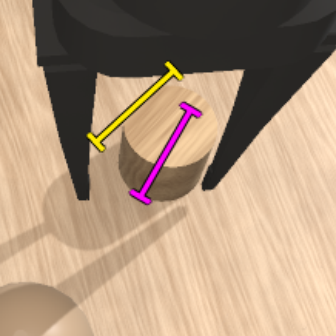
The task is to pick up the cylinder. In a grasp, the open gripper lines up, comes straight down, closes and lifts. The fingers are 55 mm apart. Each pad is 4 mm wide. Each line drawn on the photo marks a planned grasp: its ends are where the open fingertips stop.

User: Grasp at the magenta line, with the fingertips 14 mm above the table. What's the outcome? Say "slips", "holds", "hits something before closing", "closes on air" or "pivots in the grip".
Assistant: holds
